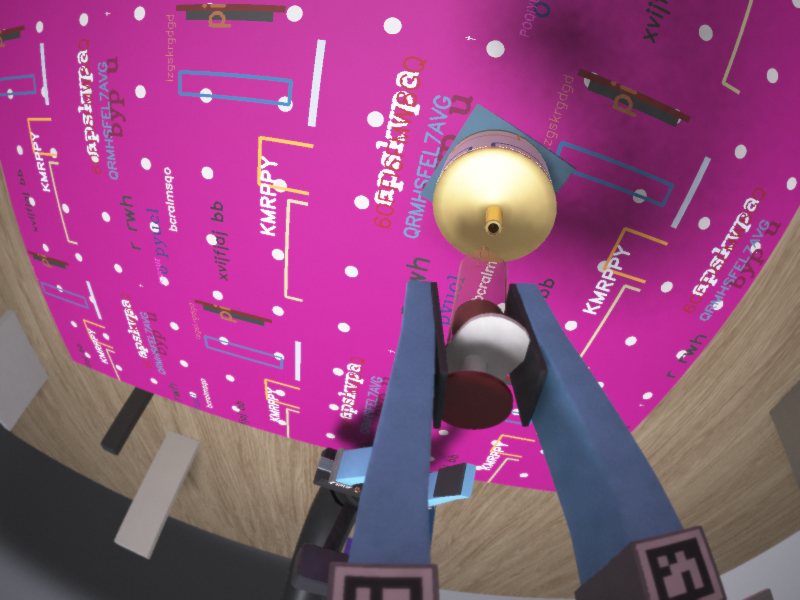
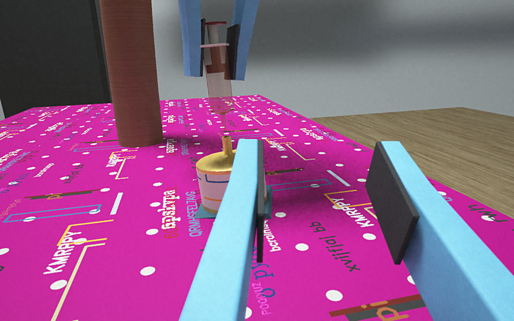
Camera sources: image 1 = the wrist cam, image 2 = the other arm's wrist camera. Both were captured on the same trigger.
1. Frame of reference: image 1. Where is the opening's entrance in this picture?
[493, 228]
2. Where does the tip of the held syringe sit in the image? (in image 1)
[484, 249]
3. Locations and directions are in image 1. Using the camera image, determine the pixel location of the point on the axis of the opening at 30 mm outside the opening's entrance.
[490, 265]
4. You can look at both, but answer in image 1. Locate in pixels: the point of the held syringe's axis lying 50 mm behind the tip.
[478, 327]
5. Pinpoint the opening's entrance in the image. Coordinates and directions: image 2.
[226, 136]
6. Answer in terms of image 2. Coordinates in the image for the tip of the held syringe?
[224, 131]
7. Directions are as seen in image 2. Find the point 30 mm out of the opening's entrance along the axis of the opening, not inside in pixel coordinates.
[221, 100]
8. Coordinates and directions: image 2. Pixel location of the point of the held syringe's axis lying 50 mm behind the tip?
[217, 67]
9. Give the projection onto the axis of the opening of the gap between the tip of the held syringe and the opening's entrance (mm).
6.2 mm
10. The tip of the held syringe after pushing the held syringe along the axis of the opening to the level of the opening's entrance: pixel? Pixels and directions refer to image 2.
[225, 138]
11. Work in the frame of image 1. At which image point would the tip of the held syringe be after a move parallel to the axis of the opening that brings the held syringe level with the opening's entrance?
[485, 242]
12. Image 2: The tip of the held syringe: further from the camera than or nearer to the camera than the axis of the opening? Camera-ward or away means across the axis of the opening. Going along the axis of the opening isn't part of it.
nearer
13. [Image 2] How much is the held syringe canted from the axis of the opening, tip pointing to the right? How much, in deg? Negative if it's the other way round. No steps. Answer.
-1
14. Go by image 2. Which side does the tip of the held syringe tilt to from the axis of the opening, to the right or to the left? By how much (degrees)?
left, 1°
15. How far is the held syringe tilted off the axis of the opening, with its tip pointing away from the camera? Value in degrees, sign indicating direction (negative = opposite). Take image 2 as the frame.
0
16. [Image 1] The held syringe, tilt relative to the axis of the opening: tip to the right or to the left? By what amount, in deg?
left, 1°
